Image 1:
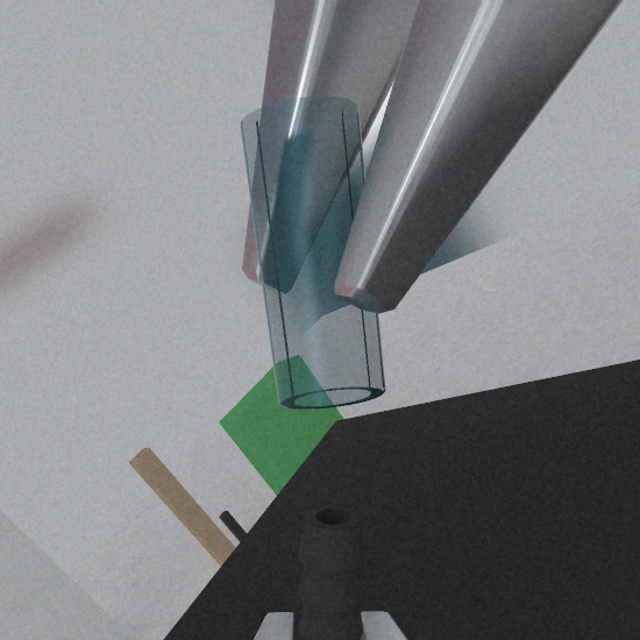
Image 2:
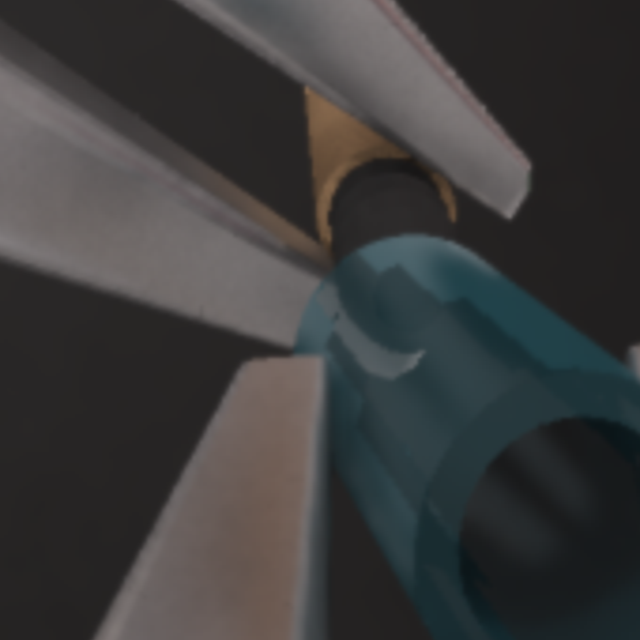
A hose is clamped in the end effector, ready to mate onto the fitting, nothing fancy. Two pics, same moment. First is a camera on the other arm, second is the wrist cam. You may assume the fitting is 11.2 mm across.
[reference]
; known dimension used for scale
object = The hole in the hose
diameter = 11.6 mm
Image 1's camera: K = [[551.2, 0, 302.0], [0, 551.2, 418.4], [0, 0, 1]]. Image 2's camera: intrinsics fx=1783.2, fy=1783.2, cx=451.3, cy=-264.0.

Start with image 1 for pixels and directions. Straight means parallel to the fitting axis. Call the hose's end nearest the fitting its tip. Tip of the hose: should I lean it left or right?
Left.

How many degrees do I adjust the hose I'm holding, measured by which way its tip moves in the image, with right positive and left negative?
-7.6°

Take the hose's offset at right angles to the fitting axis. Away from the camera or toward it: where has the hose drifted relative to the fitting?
Toward it

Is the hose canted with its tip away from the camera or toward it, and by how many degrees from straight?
Tip toward the camera, 4.4°

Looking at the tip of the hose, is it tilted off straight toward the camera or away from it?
Toward
